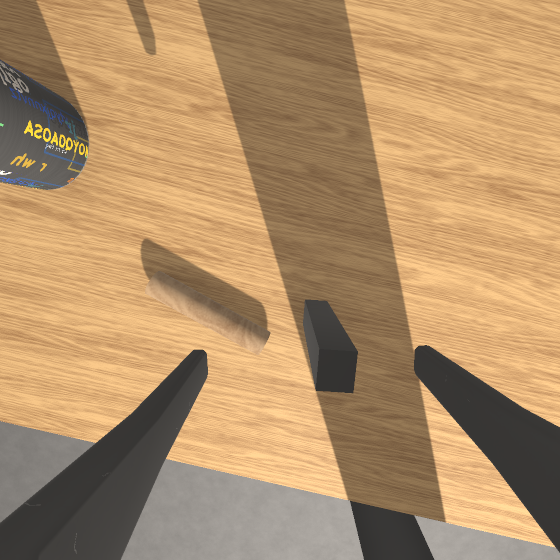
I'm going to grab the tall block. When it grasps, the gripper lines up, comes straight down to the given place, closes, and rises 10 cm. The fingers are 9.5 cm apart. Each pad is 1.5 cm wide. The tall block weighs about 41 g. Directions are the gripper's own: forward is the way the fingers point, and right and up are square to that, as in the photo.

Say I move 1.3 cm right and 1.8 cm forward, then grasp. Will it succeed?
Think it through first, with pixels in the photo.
Open fingertips: [241, 349] and [425, 345]
Their height above the table: 10.3 cm
Way in: clear.
The fingers overlap it by 1.0 cm from their tips.
Width at the pads: 1.9 cm
Once gripped, the pads press on it head-on.
Weight: about 41 g
Center of mass: [322, 334], 0.7 cm horizontally from the middle of where it's gripped
The pads can hold that.
Answer: Yes

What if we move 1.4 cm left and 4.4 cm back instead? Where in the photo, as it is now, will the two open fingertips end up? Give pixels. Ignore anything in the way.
[129, 420] and [425, 416]

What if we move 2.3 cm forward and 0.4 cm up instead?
[217, 339] and [396, 335]

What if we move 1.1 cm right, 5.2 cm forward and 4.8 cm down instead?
[248, 400] and [395, 398]

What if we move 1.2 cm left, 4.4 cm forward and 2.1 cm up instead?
[203, 299] and [364, 296]

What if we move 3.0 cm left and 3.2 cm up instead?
[137, 296] and [349, 291]

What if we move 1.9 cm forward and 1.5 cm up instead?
[214, 320] and [400, 316]

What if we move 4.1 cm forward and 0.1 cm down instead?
[224, 336] and [385, 333]

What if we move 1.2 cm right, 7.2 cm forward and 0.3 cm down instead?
[250, 323] and [388, 321]
